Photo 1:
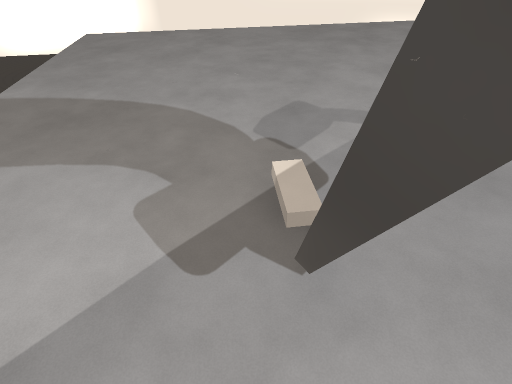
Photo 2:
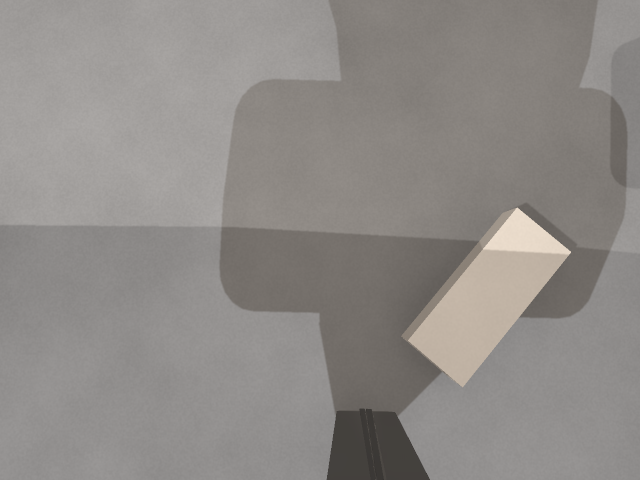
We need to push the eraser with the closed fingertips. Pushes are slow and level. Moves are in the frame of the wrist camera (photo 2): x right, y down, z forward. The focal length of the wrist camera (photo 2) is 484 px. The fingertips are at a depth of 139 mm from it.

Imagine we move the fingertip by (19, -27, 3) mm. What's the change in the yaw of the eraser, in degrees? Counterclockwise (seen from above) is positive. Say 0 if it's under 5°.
-6
